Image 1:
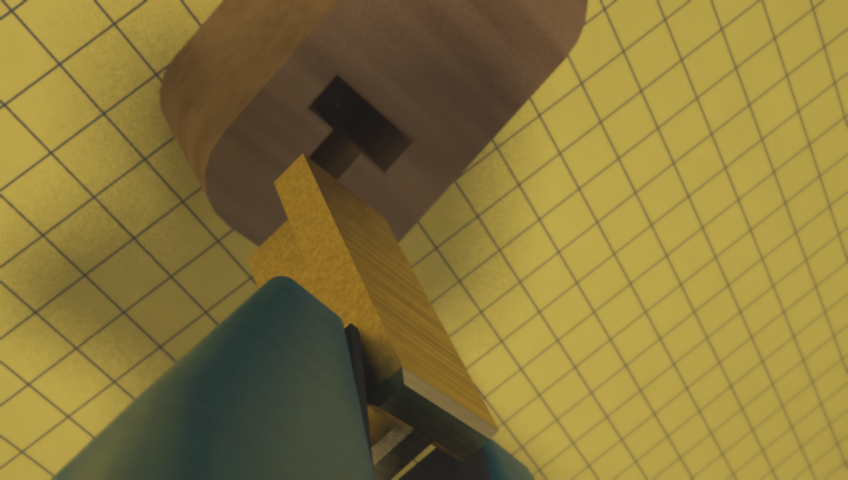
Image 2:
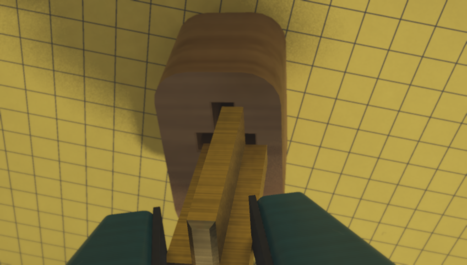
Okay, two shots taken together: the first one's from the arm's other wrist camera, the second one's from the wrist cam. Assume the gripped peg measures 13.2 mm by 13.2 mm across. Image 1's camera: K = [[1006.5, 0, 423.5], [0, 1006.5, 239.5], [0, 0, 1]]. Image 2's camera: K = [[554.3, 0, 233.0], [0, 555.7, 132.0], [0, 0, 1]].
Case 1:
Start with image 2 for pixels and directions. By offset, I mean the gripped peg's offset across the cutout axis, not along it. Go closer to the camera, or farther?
Farther.
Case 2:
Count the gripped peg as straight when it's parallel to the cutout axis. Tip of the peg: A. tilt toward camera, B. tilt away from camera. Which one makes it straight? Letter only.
A
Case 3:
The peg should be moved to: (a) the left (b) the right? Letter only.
a
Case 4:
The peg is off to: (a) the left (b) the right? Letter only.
b
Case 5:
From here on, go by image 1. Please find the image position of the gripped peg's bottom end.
(301, 223)
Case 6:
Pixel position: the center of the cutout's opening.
(339, 153)
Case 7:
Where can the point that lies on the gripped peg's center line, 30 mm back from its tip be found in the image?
(377, 407)
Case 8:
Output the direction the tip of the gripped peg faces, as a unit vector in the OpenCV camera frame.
[-0.32, -0.55, 0.77]
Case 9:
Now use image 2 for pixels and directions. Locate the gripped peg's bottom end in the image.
(234, 133)
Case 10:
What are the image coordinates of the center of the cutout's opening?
(224, 128)
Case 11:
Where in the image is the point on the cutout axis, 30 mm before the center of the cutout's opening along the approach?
(204, 225)
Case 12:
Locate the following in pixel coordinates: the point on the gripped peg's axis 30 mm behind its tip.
(210, 230)
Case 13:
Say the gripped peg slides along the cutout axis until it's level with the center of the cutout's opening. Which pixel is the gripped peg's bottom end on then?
(240, 101)
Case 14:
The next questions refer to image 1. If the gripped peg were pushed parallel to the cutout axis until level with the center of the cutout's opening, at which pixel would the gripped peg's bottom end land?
(272, 181)
